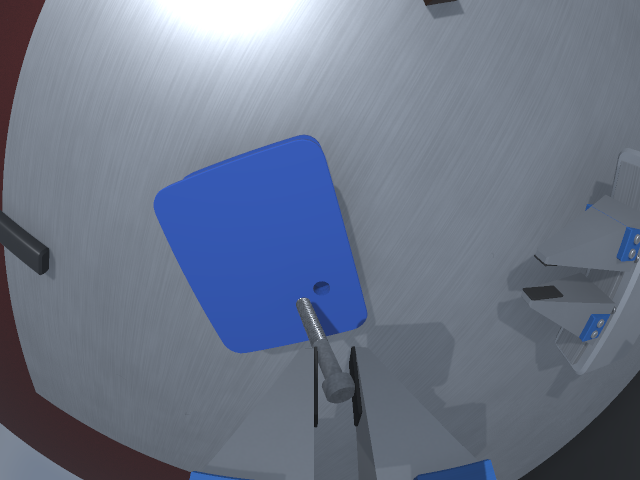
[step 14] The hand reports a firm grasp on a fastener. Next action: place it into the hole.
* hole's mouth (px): (321, 288)
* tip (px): (302, 303)
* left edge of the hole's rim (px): (313, 288)
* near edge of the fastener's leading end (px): (302, 297)
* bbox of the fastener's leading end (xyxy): [295, 297, 309, 308]
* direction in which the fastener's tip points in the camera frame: [-0.30, -0.44, 0.85]
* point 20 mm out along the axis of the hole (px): (323, 318)
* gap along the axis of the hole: 8.8 mm
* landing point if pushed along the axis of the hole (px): (303, 290)
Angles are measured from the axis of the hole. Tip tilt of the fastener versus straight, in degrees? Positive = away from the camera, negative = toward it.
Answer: -5°
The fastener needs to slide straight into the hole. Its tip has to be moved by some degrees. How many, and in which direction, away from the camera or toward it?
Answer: 5 degrees, away from the camera.
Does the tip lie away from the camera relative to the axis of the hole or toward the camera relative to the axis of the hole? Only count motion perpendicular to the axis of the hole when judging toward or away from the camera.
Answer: away
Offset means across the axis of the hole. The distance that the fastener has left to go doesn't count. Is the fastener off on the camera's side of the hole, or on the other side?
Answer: the other side
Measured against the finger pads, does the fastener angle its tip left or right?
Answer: left
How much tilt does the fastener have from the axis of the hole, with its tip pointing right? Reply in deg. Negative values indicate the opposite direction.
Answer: -15
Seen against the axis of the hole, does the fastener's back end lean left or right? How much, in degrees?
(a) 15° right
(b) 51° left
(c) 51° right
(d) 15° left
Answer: a
